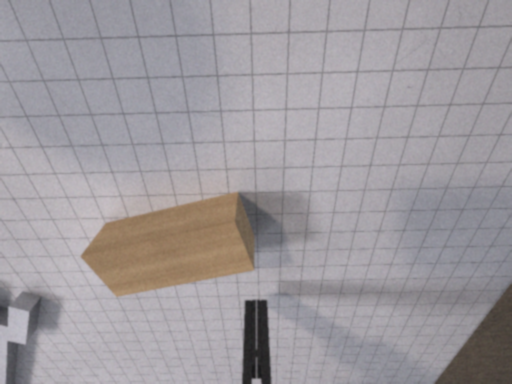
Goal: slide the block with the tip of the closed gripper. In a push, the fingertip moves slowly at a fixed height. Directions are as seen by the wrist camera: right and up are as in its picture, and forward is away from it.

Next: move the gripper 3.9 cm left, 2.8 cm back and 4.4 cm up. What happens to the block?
It slides, and turns counterclockwise by about 30° (seen from above).
